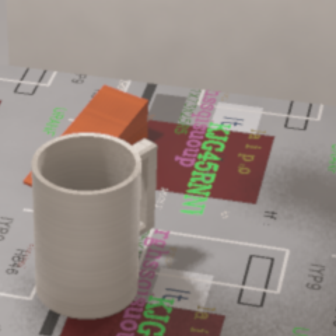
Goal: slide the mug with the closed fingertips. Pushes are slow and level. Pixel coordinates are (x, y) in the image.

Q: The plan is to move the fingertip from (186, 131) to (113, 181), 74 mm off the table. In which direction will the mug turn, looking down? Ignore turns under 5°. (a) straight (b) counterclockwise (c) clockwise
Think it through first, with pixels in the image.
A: In the image, it goes mostly left.
The center of mass is at (93, 229). Projected to the push's height, it's at (93, 195).
The push's line passes through the center of mass.
Pushing left, through the center of mass, slides it with almost no turn.
Answer: a
